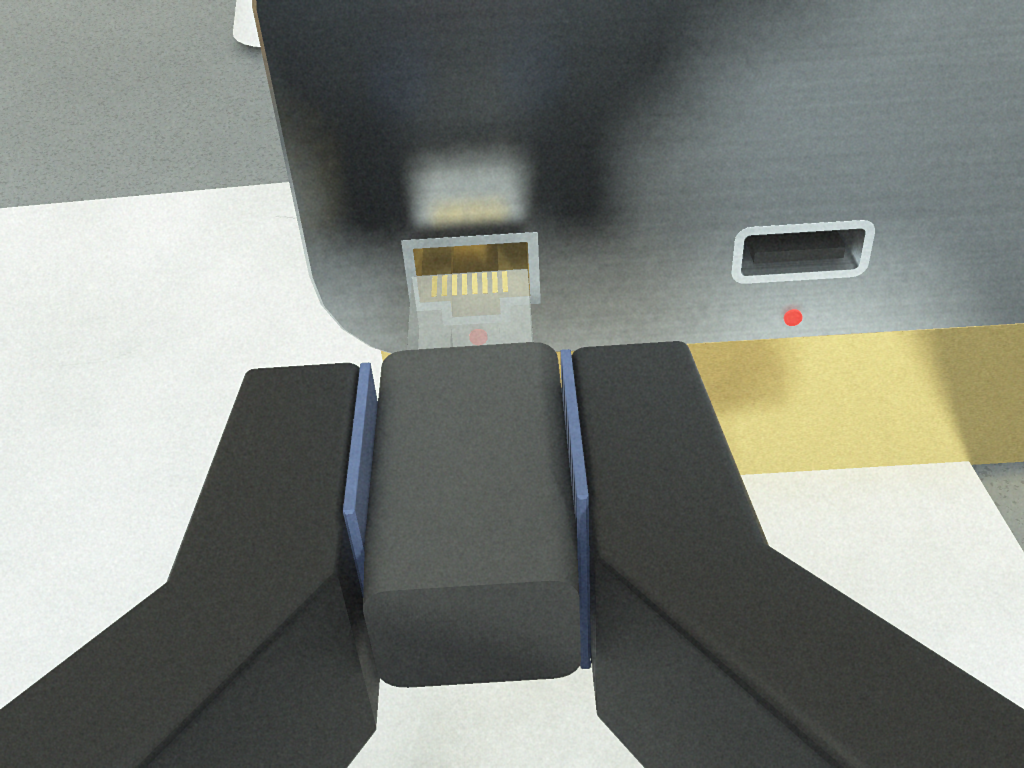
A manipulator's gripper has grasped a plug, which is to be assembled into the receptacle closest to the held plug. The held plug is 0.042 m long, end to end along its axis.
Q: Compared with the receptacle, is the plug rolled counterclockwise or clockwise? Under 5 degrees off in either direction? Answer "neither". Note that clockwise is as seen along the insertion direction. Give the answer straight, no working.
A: neither
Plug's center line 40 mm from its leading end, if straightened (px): (475, 616)
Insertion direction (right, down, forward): [-0.03, -0.65, 0.76]
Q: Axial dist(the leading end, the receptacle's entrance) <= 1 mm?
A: No
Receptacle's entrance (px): (472, 272)
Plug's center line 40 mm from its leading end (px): (475, 616)
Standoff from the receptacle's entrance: 5 mm
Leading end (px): (472, 297)
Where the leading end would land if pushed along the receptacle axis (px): (472, 272)
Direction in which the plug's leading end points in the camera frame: [-0.03, -0.65, 0.76]
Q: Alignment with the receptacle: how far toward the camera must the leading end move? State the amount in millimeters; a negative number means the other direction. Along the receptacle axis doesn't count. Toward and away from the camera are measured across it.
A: 0
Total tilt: 0.0 degrees
